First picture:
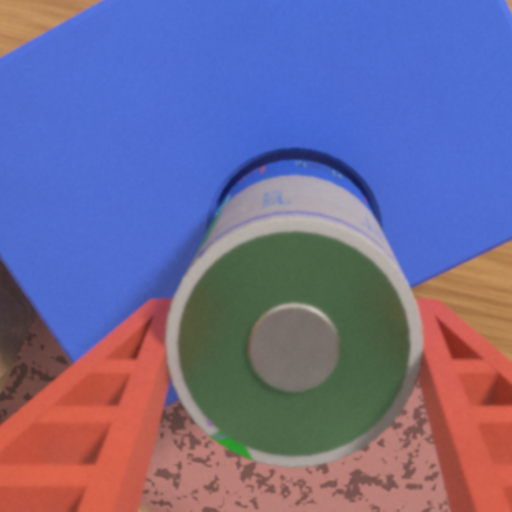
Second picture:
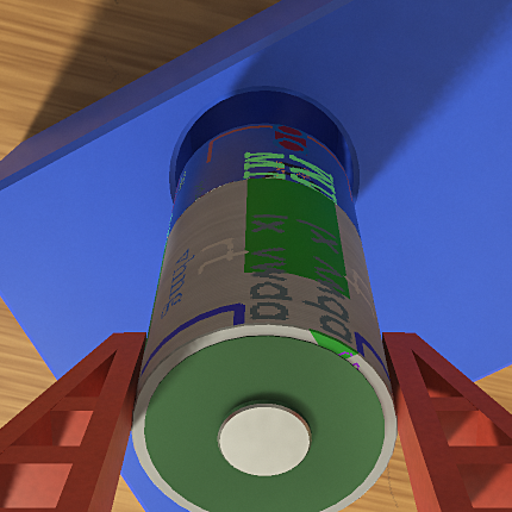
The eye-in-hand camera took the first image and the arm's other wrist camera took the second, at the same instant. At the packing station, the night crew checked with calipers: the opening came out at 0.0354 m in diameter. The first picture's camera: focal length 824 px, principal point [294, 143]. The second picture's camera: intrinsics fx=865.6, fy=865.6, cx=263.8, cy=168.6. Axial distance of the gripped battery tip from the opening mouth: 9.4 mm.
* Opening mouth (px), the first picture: [294, 232]
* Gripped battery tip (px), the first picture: [294, 240]
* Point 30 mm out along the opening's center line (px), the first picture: [294, 295]
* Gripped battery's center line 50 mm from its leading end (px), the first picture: [294, 318]
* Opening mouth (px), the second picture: [264, 180]
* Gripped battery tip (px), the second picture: [263, 204]
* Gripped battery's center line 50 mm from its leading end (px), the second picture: [264, 377]
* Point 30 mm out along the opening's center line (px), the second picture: [264, 231]
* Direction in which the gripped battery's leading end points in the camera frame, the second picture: [0.00, -0.43, 0.90]
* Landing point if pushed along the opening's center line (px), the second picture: [263, 189]
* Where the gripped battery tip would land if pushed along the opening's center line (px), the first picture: [294, 223]

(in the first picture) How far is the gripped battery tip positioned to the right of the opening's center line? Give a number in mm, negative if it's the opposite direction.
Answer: +0.1

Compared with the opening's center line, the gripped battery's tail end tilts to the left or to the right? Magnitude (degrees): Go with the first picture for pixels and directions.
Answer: Left, 0.1°

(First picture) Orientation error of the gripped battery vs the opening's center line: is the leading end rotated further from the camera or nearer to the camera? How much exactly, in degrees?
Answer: Further, 9.8°

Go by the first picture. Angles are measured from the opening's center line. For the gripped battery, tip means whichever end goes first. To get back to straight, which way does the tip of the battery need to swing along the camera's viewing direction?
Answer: Toward the camera

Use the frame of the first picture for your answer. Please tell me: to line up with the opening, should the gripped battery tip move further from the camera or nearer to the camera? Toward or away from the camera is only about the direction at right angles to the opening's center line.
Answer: Further
